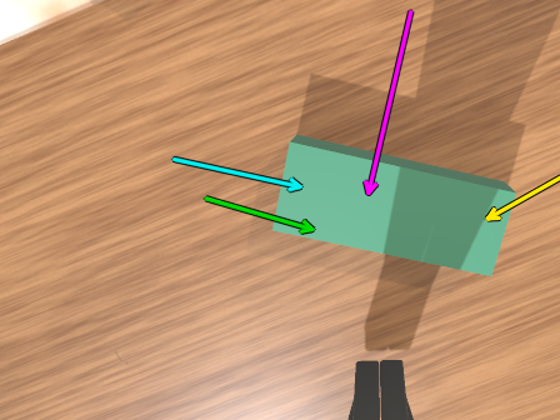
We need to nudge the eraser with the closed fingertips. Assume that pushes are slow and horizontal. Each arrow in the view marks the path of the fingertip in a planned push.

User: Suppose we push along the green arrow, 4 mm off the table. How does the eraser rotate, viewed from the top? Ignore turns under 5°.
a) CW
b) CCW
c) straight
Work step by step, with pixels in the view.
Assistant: The push goes from (206, 198) to (312, 229).
In the view, it goes mostly right.
The center of mass is at (393, 205).
The push's line passes below the center of mass.
Pushing right, below the center of mass, turns it counterclockwise.
Answer: b
